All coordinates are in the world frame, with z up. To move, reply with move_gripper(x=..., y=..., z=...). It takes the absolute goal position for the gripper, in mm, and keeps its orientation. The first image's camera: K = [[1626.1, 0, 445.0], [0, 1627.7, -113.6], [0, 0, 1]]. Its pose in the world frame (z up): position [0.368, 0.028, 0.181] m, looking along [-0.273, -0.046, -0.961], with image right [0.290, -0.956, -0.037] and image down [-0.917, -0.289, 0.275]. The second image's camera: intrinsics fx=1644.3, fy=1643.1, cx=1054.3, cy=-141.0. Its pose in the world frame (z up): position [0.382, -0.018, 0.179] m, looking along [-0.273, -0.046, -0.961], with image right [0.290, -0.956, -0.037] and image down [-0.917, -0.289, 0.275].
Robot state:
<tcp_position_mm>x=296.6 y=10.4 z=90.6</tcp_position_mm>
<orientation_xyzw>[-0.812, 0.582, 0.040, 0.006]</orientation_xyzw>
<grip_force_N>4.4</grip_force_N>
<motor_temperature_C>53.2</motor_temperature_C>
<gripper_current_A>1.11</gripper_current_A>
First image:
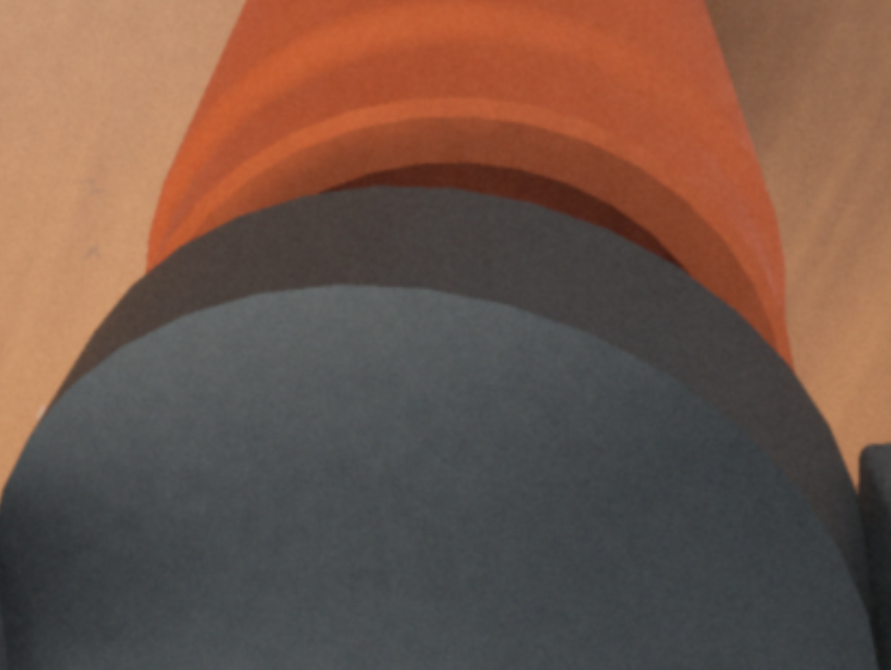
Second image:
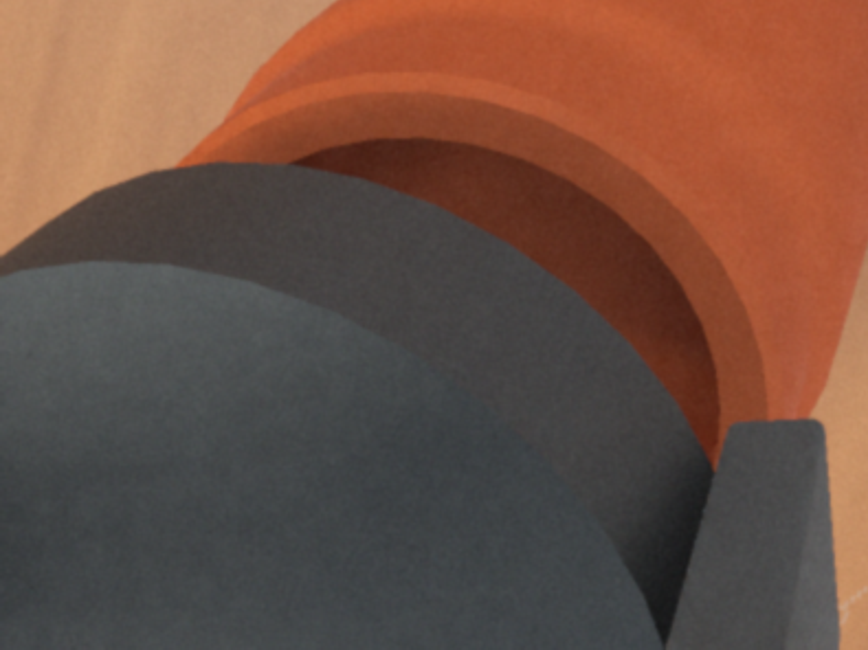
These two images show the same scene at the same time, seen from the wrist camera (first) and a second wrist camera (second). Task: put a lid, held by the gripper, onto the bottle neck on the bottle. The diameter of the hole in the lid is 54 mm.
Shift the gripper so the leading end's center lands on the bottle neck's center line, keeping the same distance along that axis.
move_gripper(x=296.7, y=10.0, z=90.6)
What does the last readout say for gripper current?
1.11 A
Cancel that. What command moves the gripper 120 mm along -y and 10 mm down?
move_gripper(x=296.6, y=-109.6, z=80.6)
